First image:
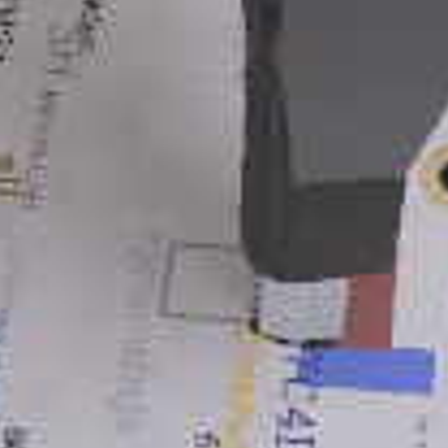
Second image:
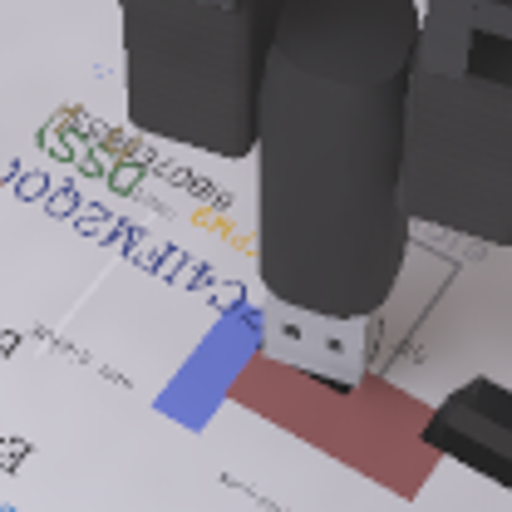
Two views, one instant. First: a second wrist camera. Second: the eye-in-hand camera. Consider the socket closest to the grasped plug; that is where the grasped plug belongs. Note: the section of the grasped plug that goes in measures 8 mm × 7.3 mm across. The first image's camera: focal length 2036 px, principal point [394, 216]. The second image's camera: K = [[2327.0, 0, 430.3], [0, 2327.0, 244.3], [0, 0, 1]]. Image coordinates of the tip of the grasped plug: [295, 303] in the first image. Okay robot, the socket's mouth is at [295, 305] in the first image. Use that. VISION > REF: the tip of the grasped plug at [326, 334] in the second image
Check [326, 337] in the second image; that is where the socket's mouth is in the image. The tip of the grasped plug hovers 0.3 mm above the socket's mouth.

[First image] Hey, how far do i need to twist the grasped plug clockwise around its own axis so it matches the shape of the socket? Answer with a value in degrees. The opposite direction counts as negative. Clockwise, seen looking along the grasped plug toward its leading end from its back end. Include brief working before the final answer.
Across its leading end, its midline runs from [255, 306] to [335, 299]
Matched to the socket, that would run from [254, 299] to [335, 307]
So it's rolled about 12° counterclockwise
Answer: +12
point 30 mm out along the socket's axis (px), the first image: [293, 114]
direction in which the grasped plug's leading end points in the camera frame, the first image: [-0.09, 0.53, 0.84]
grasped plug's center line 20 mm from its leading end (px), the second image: [336, 201]
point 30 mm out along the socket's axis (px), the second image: [350, 110]
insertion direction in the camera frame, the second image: [-0.09, 0.55, 0.83]
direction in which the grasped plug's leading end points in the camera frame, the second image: [-0.07, 0.51, 0.86]
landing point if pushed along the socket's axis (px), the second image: [326, 336]
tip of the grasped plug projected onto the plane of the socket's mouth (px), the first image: [295, 305]
